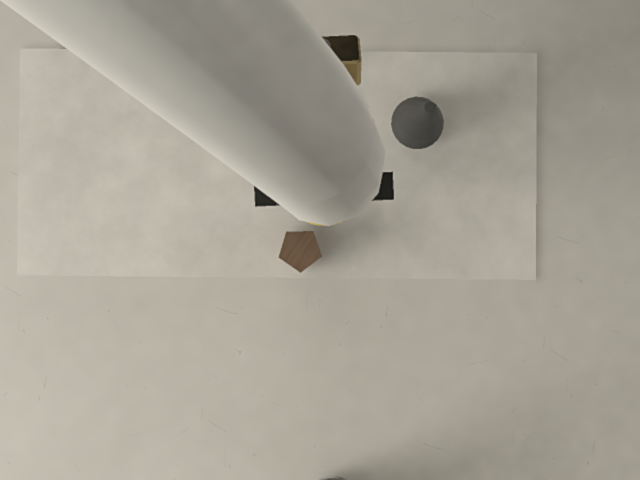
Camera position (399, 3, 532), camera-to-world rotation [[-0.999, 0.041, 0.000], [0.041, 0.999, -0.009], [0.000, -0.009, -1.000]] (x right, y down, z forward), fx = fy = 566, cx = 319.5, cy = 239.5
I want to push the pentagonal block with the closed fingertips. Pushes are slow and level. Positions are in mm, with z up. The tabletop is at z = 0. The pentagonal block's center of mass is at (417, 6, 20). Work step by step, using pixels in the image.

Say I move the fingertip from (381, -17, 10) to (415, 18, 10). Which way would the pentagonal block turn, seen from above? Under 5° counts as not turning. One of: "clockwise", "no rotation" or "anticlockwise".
Center of mass: (300, 249)
Path: (338, 222) to (303, 262)
Looking along the push, its line passes 10 mm left of the center of mass.
Pushing on the left turns it clockwise.
Answer: clockwise
